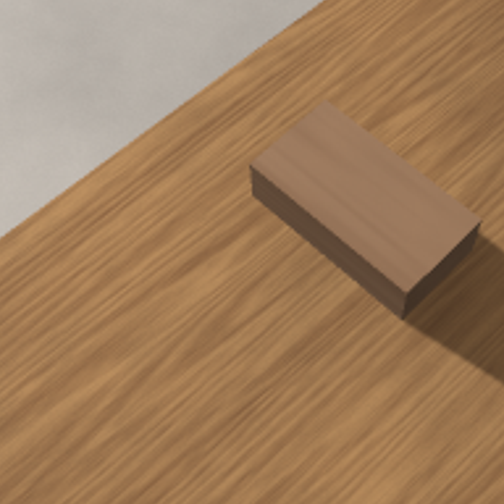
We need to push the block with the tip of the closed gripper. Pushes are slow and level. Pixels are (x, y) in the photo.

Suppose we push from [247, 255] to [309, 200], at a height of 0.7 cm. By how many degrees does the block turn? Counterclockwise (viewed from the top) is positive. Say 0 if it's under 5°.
-22
